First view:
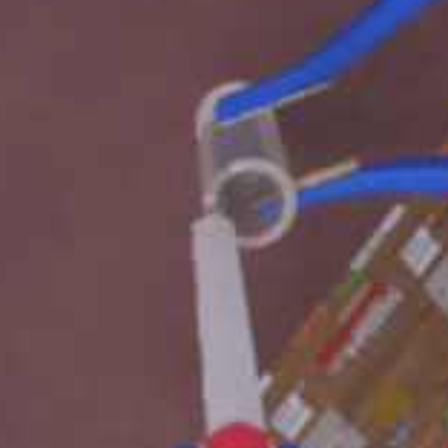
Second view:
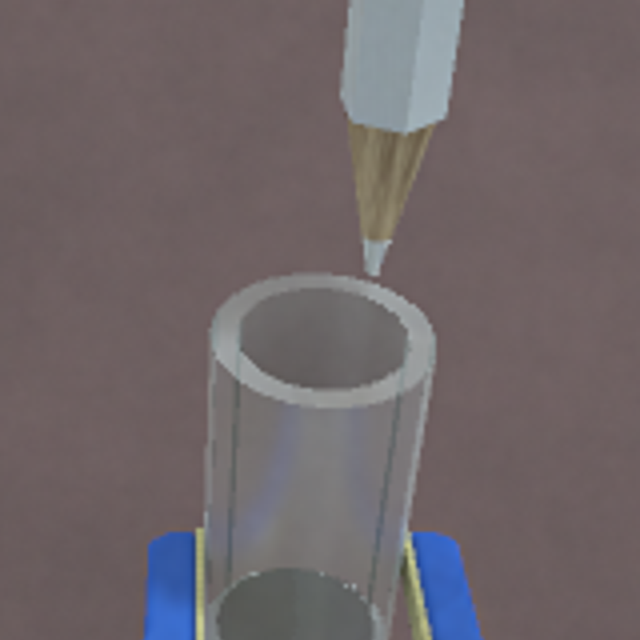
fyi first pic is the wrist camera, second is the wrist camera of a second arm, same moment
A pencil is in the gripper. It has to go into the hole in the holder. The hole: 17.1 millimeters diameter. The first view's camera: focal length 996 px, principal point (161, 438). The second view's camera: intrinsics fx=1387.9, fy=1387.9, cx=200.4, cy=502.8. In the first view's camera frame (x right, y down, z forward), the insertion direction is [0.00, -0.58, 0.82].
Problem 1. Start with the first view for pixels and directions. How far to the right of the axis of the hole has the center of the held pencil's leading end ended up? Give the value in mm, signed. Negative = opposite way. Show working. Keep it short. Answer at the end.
Leading end at (209, 202), hole at (250, 204)
Gap along the axis ≈ 2.1 mm
Pushed straight in, it lands at (209, 199)
Its miss has a component of 39.6 px to the left
Scale that way ≈ 4.17 px/mm
Offset = 39.6 / 4.17 = 9.5 mm
Answer: -9.5

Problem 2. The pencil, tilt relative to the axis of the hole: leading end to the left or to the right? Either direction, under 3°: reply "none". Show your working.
Leading end at (209, 202)
50 mm back along its center line: (220, 300)
If it were straight, that would be at (219, 300)
The difference has a component of 1.0 px to the right
At about 5.06 px/mm, that's 1.0 / 5.06 = 0.2 mm
Its tail end leans asin(0.2 / 50) = 0° that way
Answer: none

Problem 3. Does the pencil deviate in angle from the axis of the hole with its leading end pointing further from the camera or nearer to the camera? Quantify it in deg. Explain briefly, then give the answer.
If it were straight, the pencil would be seen about 22° from end-on
It's seen about 22° from end-on
Its tail end leans 22 - 22 = 0°
Answer: 0°

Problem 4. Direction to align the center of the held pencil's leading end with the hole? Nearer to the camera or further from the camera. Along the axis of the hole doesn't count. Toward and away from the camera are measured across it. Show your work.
The first view: leading end at (209, 202), hole at (250, 204)
The second view: leading end at (372, 272), hole at (323, 336)
Let g be the gap along the axis, d the offset away from the first view's camera, and s the offset to the right in the first view
s ≈ -9.5 mm
In the first view it looks -2.5 mm out along the axis: 0.39 g + 0.92 d + 0.05 s = -2.5
In the second view it looks 7.0 mm out along the axis: 0.81 g + 0.07 d - 0.58 s = 7.0
Solving: g = 2.1 mm, d = -3.1 mm
Answer: Further
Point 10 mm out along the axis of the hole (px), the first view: (253, 221)
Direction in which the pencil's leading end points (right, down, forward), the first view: [0.00, -0.58, 0.82]
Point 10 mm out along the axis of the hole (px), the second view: (331, 250)
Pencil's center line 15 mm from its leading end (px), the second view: (388, 140)
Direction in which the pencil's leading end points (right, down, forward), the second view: [-0.02, 0.73, 0.68]
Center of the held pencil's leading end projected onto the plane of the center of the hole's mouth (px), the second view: (369, 289)
